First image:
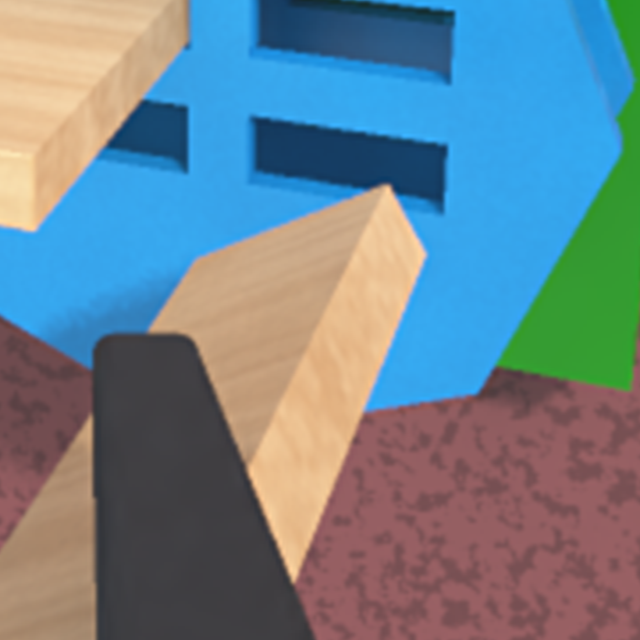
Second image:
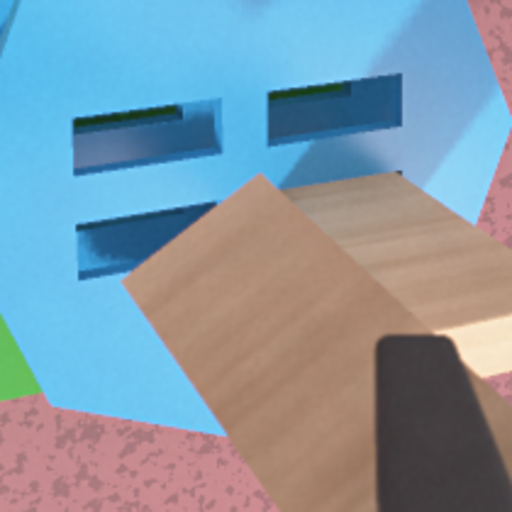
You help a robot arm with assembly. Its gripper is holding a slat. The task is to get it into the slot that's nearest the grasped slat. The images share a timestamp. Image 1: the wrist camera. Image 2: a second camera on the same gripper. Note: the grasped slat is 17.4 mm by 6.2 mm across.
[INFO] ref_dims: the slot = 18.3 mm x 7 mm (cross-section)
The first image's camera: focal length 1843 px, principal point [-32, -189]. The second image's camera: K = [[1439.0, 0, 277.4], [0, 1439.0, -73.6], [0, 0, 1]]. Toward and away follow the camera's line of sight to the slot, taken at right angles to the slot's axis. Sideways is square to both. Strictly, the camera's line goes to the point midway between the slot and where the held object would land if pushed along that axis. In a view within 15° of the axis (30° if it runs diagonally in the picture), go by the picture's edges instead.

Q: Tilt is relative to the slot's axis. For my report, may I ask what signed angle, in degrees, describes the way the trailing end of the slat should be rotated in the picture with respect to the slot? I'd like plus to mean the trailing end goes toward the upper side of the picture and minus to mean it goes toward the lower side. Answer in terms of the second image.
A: +2°
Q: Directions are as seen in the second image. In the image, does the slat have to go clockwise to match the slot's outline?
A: Yes.
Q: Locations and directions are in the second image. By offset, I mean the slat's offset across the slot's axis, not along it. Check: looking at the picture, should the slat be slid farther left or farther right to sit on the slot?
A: Farther right
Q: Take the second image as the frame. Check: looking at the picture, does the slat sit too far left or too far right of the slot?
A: Too far left
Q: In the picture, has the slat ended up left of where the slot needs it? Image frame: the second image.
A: Yes
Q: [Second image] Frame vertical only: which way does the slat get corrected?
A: Toward the top
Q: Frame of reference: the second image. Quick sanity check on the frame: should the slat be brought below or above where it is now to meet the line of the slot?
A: Above
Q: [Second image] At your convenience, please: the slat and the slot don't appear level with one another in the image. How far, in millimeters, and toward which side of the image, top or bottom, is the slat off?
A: Toward the bottom, 4 mm
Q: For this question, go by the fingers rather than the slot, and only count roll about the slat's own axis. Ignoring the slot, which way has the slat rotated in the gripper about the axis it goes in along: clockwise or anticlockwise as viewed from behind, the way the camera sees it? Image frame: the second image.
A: anticlockwise
